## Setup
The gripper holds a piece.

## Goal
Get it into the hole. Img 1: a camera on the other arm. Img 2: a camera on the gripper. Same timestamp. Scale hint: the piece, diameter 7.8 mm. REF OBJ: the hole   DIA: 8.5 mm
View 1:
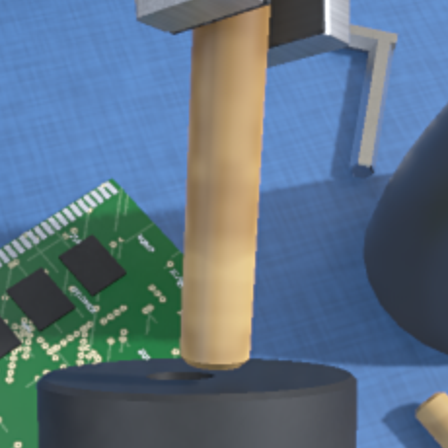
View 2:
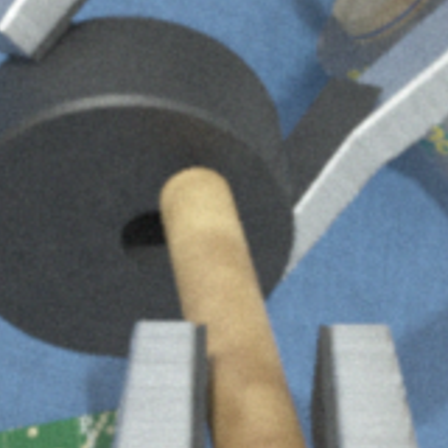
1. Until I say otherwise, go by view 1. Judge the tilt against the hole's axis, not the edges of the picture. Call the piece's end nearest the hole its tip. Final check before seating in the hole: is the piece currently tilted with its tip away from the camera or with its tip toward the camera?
It is tilted with its tip 8° away from the camera.
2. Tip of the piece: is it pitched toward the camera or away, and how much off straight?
Away, 8°
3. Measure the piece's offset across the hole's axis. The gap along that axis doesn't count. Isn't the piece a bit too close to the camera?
Yes
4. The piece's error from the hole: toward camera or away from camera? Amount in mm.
Toward camera, 8.3 mm.
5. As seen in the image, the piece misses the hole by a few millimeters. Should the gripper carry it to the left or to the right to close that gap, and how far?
To the left, 4.0 mm
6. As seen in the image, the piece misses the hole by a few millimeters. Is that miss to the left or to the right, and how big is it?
To the right, 4.0 mm
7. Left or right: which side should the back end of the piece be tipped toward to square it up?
Left
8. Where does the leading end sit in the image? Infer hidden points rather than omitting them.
[214, 363]
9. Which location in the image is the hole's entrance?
[180, 375]
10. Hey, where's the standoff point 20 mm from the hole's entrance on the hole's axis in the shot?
[178, 208]
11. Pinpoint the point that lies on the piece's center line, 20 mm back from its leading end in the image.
[222, 181]
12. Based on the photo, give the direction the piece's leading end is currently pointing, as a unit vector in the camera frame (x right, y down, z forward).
[-0.03, 0.96, 0.28]
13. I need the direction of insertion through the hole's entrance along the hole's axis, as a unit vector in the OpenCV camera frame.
[0.01, 0.99, 0.13]
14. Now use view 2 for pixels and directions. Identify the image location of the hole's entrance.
[156, 238]
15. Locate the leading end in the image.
[194, 195]
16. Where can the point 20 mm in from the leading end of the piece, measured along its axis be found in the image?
[221, 300]
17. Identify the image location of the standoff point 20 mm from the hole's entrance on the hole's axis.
[160, 362]
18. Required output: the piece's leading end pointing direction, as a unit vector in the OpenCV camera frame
[-0.17, -0.51, 0.84]
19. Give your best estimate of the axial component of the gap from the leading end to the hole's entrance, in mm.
2.4
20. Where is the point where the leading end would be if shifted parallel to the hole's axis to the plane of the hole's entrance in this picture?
[193, 182]
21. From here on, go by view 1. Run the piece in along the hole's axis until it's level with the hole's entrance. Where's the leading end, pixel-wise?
[214, 384]
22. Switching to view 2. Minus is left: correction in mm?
-4.5 mm
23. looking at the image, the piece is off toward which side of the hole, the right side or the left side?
the right side
